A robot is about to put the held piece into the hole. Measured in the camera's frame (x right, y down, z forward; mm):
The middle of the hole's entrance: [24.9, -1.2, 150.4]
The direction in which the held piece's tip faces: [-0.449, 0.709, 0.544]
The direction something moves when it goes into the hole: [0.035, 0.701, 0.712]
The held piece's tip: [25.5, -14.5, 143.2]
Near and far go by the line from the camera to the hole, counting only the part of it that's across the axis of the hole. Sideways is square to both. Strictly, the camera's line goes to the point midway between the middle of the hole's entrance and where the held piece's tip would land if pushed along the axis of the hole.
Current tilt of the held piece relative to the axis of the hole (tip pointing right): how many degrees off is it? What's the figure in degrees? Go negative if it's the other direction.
-27
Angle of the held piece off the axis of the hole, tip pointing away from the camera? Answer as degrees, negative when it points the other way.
-14
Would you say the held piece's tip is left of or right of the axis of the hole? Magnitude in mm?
0 mm
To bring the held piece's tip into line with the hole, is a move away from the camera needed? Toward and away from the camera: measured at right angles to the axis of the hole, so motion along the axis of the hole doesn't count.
No
